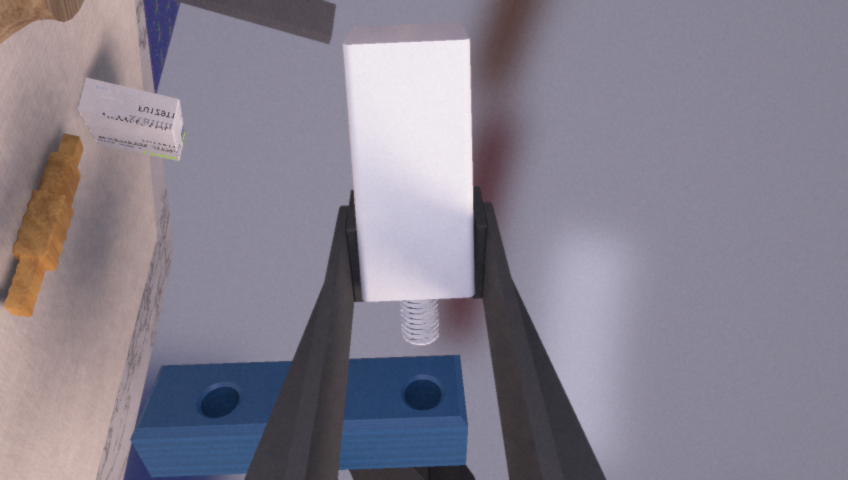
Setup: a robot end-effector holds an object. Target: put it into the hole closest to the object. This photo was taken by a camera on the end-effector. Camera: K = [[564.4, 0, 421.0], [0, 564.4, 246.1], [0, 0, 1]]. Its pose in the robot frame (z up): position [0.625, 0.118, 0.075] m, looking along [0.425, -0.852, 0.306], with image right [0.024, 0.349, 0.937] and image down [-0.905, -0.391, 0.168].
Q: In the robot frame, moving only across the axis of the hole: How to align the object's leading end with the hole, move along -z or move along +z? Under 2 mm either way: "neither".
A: neither

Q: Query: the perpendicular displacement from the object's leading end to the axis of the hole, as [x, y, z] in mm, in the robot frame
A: [-0.2, 0.1, 0.1]

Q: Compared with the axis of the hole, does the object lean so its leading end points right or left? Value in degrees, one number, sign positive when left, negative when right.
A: -1

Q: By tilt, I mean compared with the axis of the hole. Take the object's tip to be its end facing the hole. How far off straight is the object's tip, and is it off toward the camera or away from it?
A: 9°, toward the camera

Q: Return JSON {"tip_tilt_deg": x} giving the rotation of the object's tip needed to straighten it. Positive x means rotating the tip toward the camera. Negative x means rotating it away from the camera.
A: {"tip_tilt_deg": -9}

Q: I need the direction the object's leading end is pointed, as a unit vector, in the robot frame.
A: [-0.58, -0.74, 0.33]

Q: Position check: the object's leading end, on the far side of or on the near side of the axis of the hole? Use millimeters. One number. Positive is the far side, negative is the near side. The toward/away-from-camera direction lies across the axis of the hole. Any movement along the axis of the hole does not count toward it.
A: 0.2

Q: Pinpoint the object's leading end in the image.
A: (420, 334)

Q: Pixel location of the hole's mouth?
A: (422, 391)

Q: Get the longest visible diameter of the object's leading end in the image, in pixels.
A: 36 px

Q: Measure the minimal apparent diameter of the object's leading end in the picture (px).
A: 22 px

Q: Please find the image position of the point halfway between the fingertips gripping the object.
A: (416, 223)

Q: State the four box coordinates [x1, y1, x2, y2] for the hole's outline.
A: [404, 377, 441, 407]

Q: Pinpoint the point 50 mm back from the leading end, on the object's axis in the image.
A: (412, 152)

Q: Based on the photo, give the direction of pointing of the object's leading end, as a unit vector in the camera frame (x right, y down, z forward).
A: [0.04, 0.87, 0.48]

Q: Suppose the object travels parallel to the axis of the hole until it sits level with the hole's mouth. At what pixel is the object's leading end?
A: (422, 391)
